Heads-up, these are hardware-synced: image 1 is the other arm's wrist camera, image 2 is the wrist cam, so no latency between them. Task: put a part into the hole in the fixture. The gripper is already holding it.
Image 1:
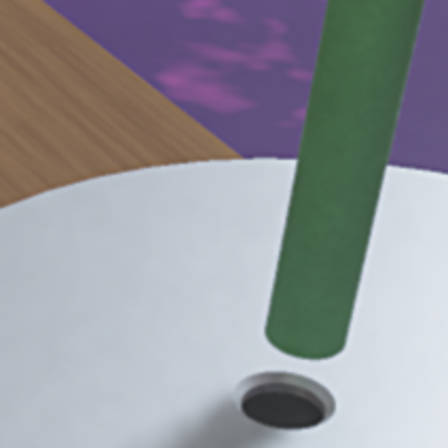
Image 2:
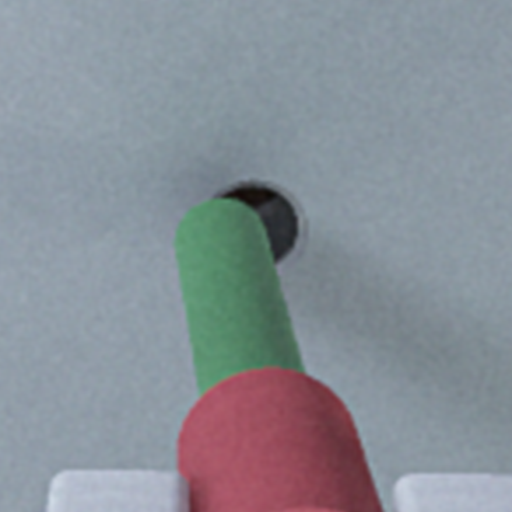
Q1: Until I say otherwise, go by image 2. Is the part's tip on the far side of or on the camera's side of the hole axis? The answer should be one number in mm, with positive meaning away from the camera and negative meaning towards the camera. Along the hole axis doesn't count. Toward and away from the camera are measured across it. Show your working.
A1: Image 2: tip at (220, 241), hole at (253, 232)
Image 1: tip at (305, 335), hole at (284, 399)
Let g be the gap along the axis, d the offset away from image 2's camera, and s the offset to the right in image 2
s ≈ -3.4 mm
In image 2 it looks 0.5 mm out along the axis: 0.38 g + 0.92 d + 0.02 s = 0.5
In image 1 it looks 7.4 mm out along the axis: 0.83 g - 0.12 d - 0.55 s = 7.4
Solving: g = 6.4 mm, d = -2.0 mm
So: -2.0
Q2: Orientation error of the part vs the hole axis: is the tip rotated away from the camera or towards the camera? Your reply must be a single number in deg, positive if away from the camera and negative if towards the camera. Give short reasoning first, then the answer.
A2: If it were straight, the part would be seen about 23° from end-on
It's seen about 21° from end-on
Its tail end leans 23 - 21 = 2° towards the camera, so its tip points away from the camera
So: +2
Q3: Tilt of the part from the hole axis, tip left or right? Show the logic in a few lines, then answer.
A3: Tip at (220, 241)
50 mm back along its center line: (271, 467)
If it were straight, that would be at (243, 488)
The difference has a component of 29.9 px right
At about 13.01 px/mm, that's 29.9 / 13.01 = 2.3 mm
Its tail end leans asin(2.3 / 50) = 3° that way, so its tip points left
So: left
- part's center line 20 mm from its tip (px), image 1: (338, 180)
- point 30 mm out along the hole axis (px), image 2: (270, 358)
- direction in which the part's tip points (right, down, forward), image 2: [-0.07, -0.32, 0.94]
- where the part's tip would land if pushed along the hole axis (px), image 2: (218, 218)
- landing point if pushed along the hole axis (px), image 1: (297, 383)
